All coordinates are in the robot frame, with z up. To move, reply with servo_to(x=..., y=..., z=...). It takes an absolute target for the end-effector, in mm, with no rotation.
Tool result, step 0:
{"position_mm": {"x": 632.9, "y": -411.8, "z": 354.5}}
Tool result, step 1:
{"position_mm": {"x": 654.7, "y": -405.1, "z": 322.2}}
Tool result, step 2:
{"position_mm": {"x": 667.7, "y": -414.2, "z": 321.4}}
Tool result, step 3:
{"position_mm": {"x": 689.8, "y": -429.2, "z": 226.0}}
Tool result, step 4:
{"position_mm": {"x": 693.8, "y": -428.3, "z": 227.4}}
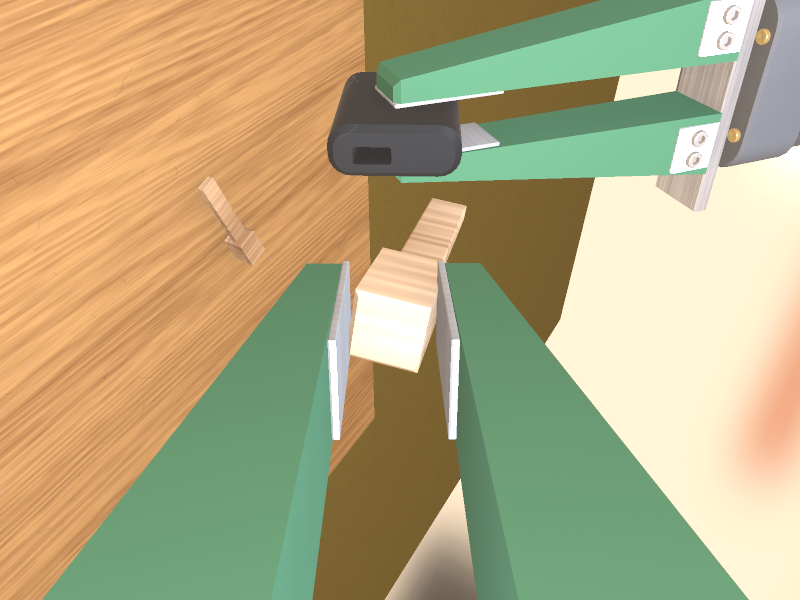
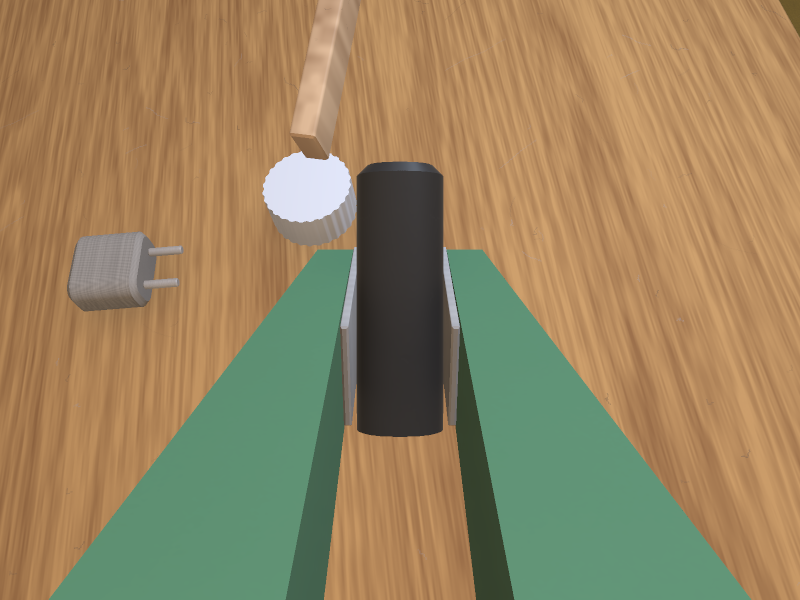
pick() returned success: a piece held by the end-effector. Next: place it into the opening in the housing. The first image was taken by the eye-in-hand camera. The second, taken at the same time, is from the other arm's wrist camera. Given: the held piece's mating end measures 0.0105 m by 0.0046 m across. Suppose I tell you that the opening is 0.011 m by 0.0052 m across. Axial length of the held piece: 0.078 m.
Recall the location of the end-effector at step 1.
{"x": 654.7, "y": -405.1, "z": 322.2}
